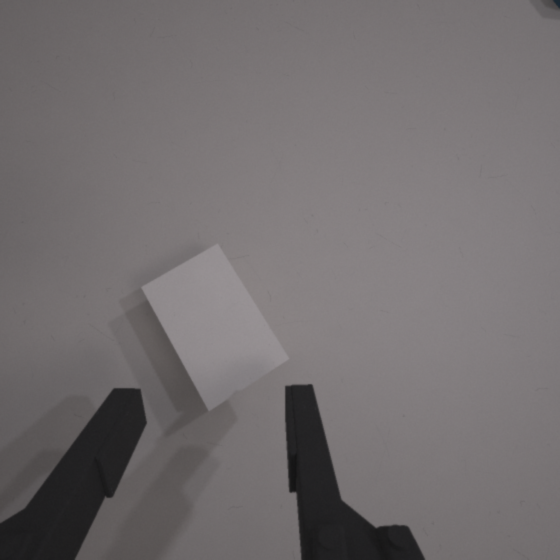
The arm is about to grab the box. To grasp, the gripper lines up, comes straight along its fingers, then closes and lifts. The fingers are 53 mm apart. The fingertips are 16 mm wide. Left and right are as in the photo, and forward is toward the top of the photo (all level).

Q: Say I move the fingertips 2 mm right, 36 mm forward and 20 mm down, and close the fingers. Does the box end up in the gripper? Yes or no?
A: No
